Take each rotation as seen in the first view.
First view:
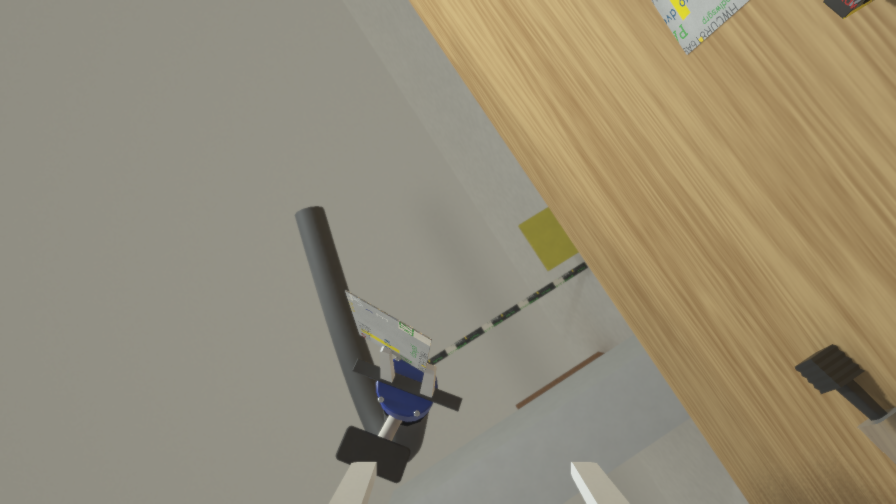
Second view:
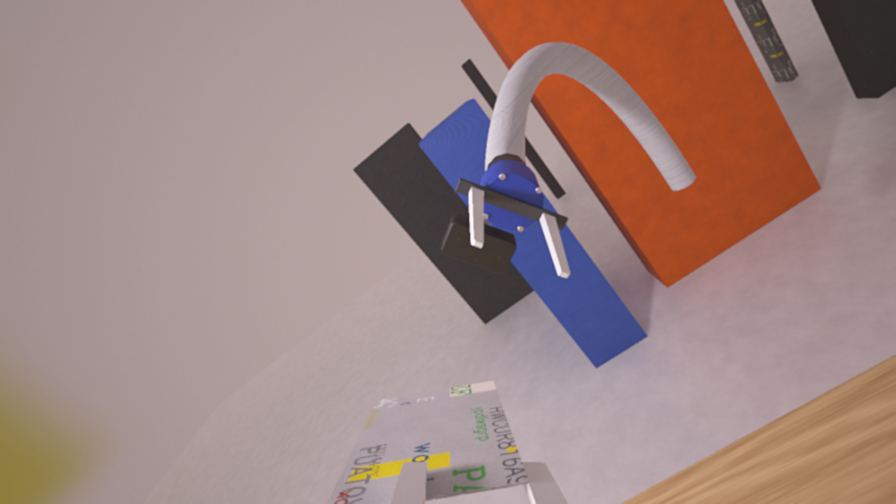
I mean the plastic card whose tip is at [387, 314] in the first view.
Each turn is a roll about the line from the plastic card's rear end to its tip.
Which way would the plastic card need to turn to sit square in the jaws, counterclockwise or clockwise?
counterclockwise
